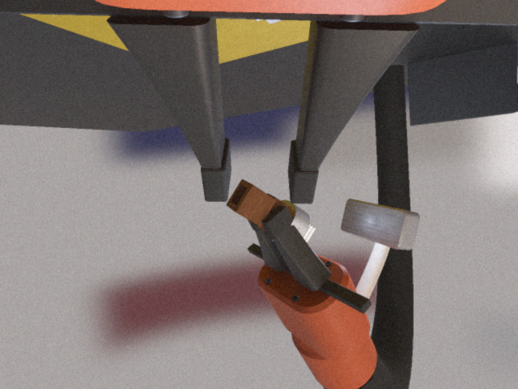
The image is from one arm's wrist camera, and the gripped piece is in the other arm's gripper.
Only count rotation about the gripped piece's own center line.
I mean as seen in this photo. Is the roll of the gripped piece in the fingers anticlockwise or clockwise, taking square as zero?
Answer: Clockwise

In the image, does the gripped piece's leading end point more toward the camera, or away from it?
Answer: Toward

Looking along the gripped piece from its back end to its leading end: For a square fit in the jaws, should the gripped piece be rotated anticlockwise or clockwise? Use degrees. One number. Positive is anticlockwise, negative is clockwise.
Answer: -9

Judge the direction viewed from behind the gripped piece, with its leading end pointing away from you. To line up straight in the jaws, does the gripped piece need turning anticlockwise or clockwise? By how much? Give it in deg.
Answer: Clockwise, 9°
